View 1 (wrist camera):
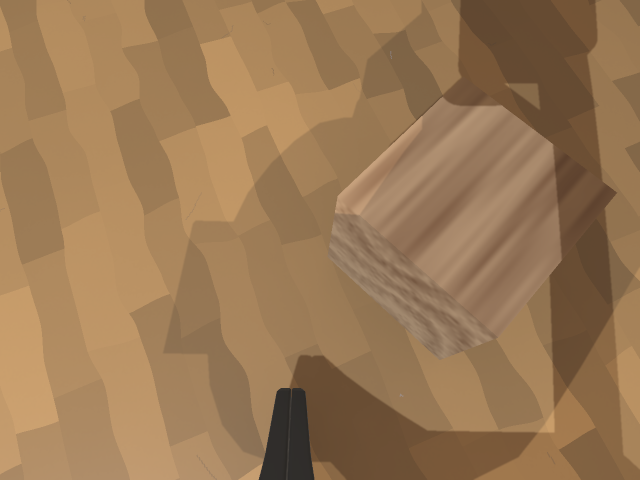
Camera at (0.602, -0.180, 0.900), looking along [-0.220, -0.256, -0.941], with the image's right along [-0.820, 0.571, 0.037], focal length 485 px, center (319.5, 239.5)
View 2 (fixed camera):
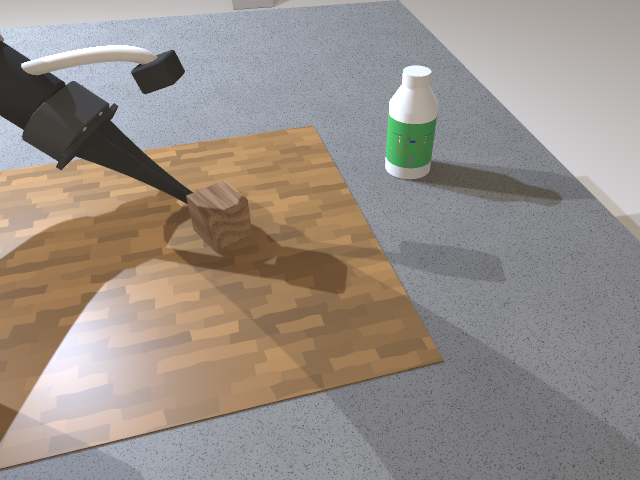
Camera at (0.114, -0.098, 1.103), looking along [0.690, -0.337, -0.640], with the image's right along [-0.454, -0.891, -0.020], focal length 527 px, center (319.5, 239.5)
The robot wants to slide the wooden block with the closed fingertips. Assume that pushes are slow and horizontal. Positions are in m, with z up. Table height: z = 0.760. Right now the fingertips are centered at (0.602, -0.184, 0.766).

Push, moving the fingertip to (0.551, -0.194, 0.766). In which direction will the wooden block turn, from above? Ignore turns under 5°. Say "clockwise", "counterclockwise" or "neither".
neither

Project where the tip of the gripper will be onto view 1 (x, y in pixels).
(418, 266)
